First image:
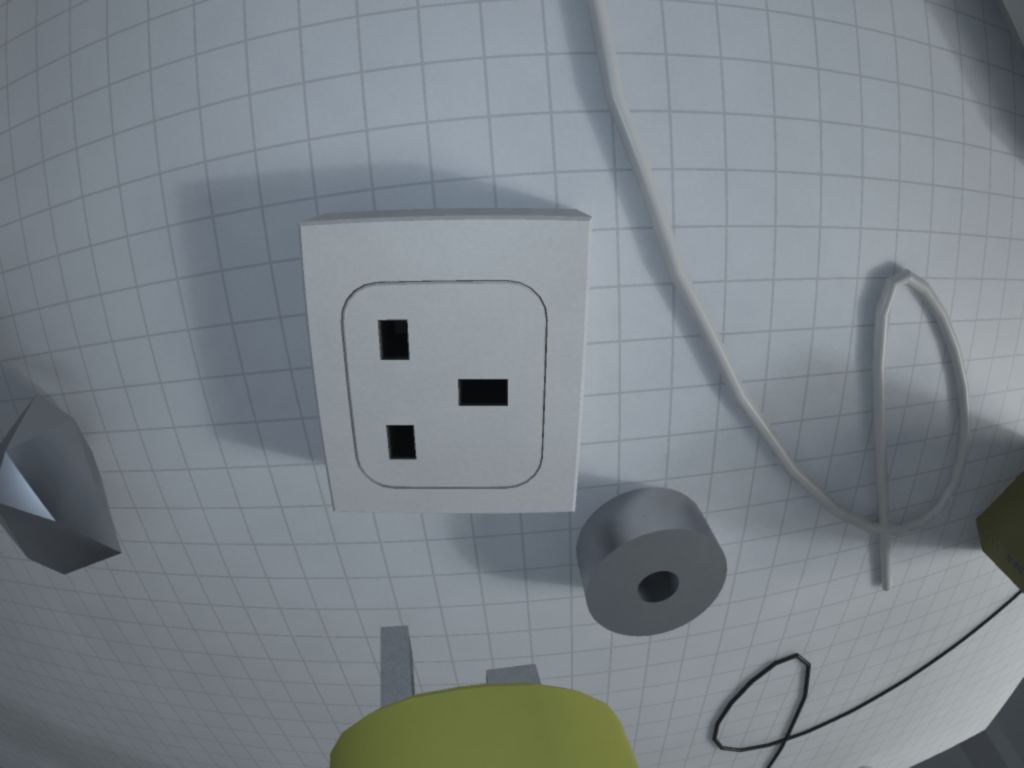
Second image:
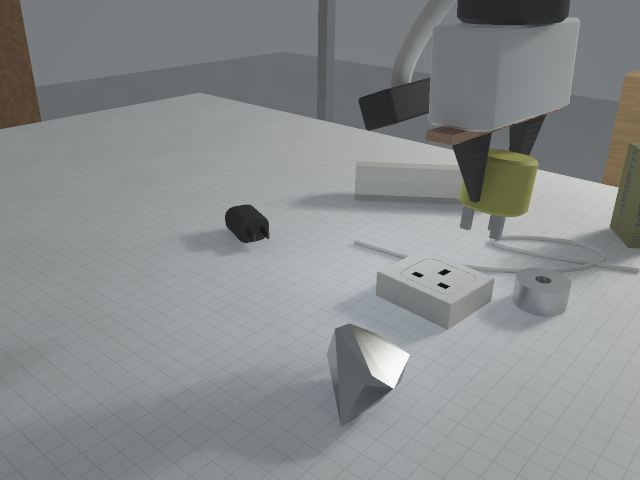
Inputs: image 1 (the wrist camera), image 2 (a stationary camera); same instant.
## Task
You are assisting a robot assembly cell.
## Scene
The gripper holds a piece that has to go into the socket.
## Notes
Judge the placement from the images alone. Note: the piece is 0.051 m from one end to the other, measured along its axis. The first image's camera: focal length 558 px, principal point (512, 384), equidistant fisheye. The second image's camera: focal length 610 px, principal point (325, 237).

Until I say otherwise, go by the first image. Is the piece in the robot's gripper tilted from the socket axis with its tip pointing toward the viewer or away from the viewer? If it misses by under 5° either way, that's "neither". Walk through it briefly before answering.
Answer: Tip at (464, 677)
10 mm back along its center line: (471, 727)
If it were straight, that would be at (462, 728)
The difference has a component of 0.7 px toward the viewer
At about 3.43 px/mm, that's 0.7 / 3.43 = 0.2 mm
Its back end leans asin(0.2 / 10) = 1° that way, so its tip points away from the viewer
Answer: neither

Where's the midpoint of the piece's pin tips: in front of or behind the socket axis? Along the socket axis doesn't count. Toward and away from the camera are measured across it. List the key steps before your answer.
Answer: The first image: tip at (464, 677), socket at (445, 392)
The second image: tip at (487, 231), socket at (438, 275)
Let g be the gap along the axis, d the offset away from the first image's camera, and s the offset to the right in the first image
s ≈ 7.6 mm
In the first image it looks 44.6 mm out along the axis: 0.4 g + 0.91 d - 0.08 s = 44.6
In the second image it looks 32.3 mm out along the axis: 0.89 g - 0.29 d + 0.36 s = 32.3
Solving: g = 43.2 mm, d = 30.7 mm
Answer: Behind

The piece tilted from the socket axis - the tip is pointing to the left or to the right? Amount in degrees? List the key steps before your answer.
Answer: Tip at (464, 677)
10 mm back along its center line: (471, 727)
If it were straight, that would be at (462, 728)
The difference has a component of 9.2 px to the right
At about 6.77 px/mm, that's 9.2 / 6.77 = 1.4 mm
Its back end leans asin(1.4 / 10) = 8° that way, so its tip points to the left
Answer: Left, 8°
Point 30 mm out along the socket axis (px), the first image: (431, 472)
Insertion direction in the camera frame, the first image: [-0.04, -0.38, 0.93]
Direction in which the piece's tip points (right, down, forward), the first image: [-0.18, -0.37, 0.91]
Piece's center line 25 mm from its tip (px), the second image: (494, 194)
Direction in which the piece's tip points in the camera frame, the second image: [-0.11, 0.94, 0.32]
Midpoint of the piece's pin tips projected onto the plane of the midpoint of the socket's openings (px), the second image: (479, 289)
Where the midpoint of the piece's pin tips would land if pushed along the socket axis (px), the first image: (469, 521)

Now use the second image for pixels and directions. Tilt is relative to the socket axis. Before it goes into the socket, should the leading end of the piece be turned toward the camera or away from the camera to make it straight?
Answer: away

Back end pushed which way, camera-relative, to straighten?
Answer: Toward the camera.
